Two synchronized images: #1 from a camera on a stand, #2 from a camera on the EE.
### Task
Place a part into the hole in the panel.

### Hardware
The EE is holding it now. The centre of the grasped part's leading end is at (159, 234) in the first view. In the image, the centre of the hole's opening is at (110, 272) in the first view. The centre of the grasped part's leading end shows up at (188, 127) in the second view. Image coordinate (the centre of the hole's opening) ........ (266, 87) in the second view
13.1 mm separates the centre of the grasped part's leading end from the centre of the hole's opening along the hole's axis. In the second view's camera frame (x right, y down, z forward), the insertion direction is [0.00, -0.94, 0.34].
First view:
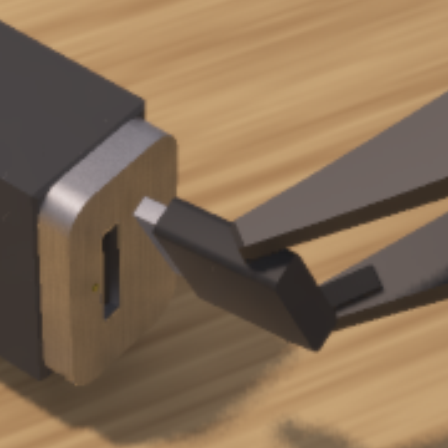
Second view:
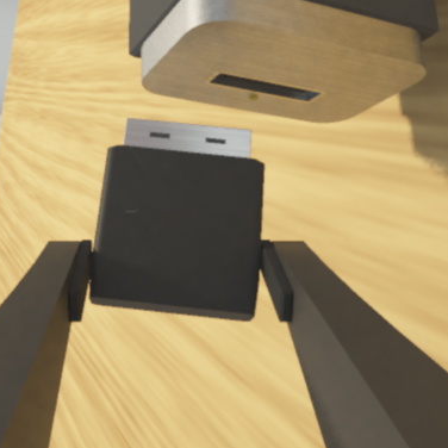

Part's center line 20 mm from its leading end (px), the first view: (235, 270)
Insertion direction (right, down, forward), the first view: [-0.79, -0.45, 0.42]
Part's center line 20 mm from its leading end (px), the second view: (179, 218)
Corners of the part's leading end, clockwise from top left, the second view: (126, 116), (252, 129), (249, 138), (127, 126)
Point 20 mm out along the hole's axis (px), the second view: (271, 171)
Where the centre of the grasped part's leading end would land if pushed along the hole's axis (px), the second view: (187, 71)
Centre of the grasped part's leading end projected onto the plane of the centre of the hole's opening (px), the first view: (110, 206)

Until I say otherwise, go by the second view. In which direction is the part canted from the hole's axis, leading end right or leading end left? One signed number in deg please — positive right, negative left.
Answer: 6

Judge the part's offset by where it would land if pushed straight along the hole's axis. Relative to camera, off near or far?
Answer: Near

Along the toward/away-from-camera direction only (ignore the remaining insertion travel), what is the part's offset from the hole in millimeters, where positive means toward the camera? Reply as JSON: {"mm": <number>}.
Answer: {"mm": 10.3}

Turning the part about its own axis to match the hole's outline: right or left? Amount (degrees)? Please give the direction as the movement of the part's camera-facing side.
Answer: Right, 23°

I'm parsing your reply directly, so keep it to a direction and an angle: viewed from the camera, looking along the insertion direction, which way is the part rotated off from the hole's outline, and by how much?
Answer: counterclockwise 23°

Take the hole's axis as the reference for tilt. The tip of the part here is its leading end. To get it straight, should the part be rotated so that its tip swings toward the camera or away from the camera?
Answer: Toward the camera

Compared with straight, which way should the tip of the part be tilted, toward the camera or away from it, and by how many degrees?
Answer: Toward the camera, 3°

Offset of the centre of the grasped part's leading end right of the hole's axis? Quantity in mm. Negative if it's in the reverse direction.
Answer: -17.3

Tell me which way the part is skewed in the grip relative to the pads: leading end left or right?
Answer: Right

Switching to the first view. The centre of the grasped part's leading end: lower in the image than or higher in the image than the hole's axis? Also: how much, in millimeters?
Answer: Higher, 12.1 mm

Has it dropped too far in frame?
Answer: No
